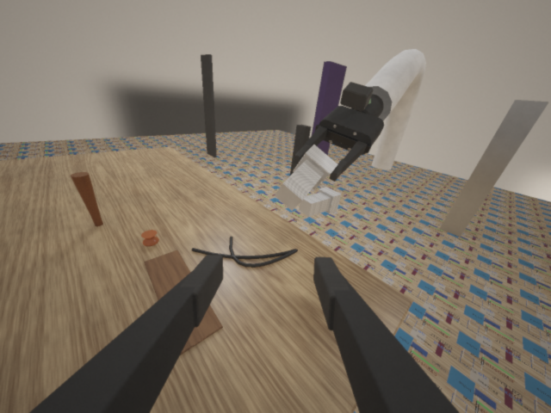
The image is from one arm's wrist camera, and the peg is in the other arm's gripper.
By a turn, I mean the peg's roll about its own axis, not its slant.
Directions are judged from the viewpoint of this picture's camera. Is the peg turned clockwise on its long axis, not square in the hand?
yes
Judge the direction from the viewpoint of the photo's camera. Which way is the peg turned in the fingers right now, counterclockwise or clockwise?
clockwise
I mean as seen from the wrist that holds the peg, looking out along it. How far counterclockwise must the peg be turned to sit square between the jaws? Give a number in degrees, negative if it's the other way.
-21
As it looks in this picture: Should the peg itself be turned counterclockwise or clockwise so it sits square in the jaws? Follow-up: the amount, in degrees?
counterclockwise, 21 deg
